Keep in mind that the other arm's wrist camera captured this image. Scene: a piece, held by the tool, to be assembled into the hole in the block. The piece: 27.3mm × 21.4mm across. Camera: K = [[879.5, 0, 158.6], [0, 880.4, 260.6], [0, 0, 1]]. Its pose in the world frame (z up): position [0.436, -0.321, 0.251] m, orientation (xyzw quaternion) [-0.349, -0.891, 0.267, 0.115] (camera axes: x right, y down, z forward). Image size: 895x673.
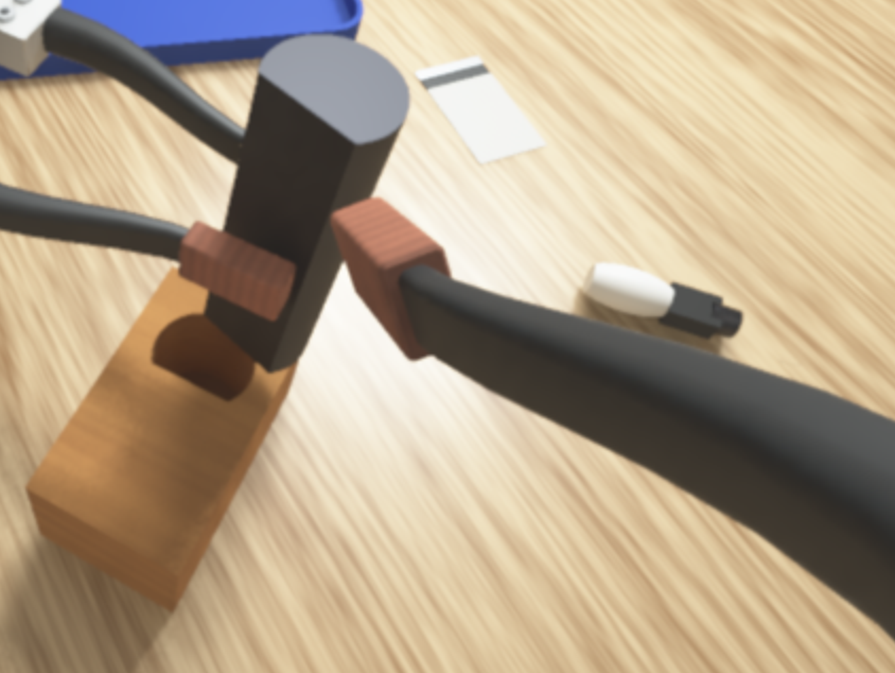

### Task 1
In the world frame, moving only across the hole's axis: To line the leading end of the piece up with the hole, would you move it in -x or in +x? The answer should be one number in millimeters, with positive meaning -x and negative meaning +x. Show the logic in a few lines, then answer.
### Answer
Move right ≈ -12.0 mm, along [-0.58, 0.81, 0.00]
Move away from the camera ≈ -1.1 mm, along [-0.81, -0.58, 0.00]
x: -12.0 × -0.58 + -1.1 × -0.81 = 7.9 mm
So: -7.9

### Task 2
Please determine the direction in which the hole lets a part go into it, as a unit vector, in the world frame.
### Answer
[0.00, 0.00, -1.00]

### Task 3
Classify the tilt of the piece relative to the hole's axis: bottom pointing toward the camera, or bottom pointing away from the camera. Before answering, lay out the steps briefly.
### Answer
If it were straight, the piece would be seen about 30° from end-on
It's seen about 33° from end-on
Its top leans 33 - 30 = 3° away from the camera, so its bottom points toward the camera
So: Toward

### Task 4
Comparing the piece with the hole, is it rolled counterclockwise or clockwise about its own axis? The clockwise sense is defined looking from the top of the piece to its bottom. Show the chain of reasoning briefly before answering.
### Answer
Across its bottom, its midline runs from (217, 291) to (296, 361)
Matched to the hole, that would run from (208, 301) to (305, 350)
So it's rolled about 17° clockwise
So: Clockwise

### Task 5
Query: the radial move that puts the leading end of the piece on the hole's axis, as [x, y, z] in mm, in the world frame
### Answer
[7.9, -9.0, 0.0]

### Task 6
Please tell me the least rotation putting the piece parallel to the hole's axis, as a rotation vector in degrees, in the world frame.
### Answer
[1, 4, 0]

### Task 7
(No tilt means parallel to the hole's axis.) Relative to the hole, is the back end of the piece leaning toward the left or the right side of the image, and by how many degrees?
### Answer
Toward the right side, 3 degrees

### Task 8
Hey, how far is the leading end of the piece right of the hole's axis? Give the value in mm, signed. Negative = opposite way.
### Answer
12.0

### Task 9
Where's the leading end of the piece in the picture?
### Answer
(256, 325)

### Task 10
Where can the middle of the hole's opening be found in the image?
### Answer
(203, 358)

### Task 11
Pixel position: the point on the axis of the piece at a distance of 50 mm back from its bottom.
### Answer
(297, 199)

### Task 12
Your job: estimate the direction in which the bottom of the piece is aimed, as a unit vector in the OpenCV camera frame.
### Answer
[-0.08, 0.58, 0.81]

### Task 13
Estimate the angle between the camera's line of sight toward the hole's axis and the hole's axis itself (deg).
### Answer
28 degrees

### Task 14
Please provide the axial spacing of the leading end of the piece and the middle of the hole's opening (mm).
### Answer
20.0 mm

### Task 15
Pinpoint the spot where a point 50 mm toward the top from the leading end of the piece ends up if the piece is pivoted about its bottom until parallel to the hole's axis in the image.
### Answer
(282, 204)

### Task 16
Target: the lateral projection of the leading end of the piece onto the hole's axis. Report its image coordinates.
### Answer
(208, 321)

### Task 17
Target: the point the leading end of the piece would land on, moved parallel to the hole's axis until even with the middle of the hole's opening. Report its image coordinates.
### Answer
(247, 362)
